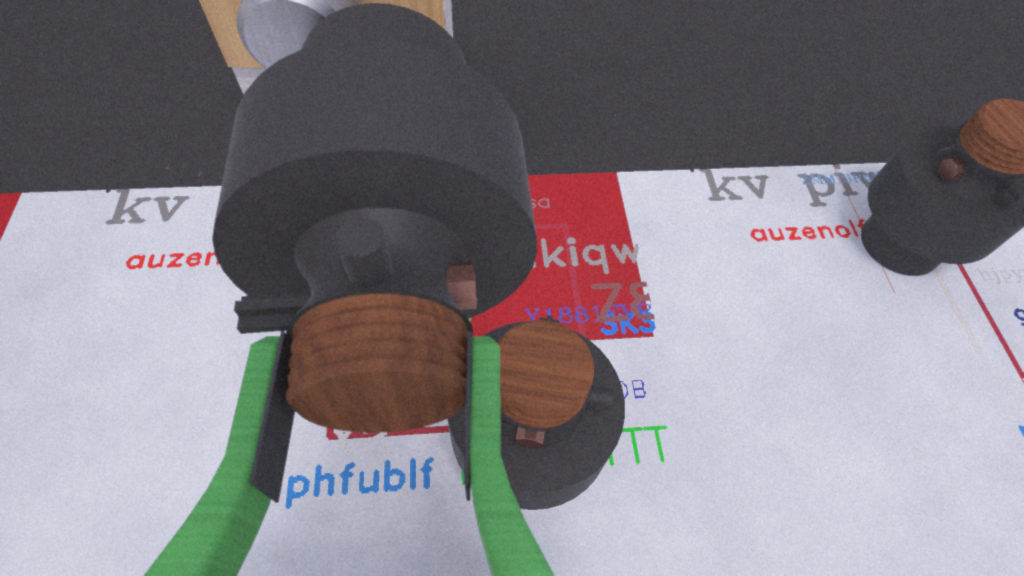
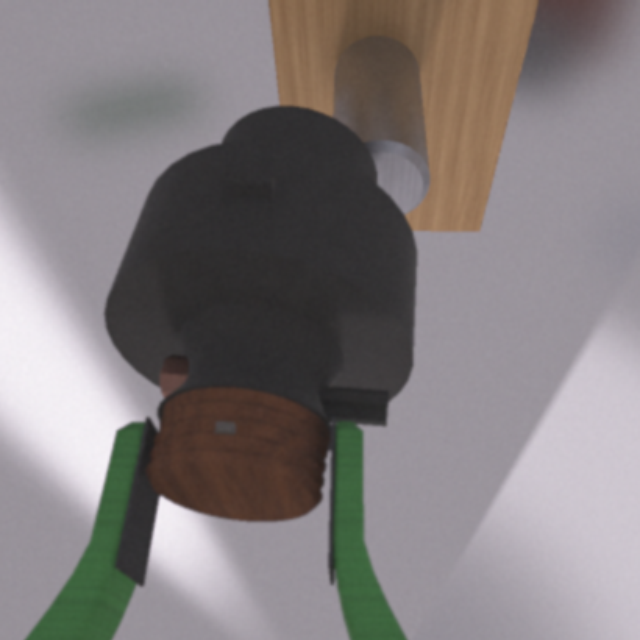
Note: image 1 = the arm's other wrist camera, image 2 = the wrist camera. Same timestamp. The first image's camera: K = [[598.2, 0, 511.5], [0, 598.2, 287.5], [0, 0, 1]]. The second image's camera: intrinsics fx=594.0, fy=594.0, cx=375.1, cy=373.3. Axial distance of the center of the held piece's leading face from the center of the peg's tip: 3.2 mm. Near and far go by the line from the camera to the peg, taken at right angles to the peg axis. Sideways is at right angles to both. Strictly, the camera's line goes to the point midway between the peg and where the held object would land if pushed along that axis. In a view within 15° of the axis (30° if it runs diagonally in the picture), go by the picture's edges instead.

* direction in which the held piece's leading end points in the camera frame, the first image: [-0.10, -0.85, 0.52]
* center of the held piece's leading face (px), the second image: [298, 177]
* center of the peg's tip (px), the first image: [294, 43]
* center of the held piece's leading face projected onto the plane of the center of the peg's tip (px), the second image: [299, 167]
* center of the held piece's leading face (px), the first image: [386, 78]
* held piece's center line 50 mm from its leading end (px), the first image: [383, 285]
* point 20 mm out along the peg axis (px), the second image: [382, 255]
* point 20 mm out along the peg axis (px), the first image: [275, 114]
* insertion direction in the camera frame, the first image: [-0.02, -0.85, 0.52]
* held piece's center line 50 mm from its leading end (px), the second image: [258, 379]
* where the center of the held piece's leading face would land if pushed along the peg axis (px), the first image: [387, 67]

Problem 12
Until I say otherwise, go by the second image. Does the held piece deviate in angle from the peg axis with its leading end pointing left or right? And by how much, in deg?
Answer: right, 5°
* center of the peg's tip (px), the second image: [380, 188]
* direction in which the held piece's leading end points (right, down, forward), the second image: [0.07, -0.84, 0.53]

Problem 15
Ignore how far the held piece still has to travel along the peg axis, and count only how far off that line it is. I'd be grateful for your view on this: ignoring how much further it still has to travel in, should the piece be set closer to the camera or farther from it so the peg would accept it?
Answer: farther

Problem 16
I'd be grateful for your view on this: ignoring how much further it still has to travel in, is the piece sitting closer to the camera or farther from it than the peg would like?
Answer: closer
